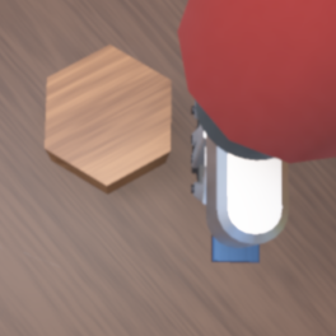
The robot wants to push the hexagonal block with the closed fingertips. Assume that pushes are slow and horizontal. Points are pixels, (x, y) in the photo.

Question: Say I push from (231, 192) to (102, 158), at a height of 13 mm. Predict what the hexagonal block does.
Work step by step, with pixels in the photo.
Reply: In the photo, it goes mostly left.
The center of mass is at (108, 122).
The push's line passes below the center of mass.
Pushing left, below the center of mass, turns it clockwise.
Answer: It slides, and turns clockwise by about 15° (seen from above).
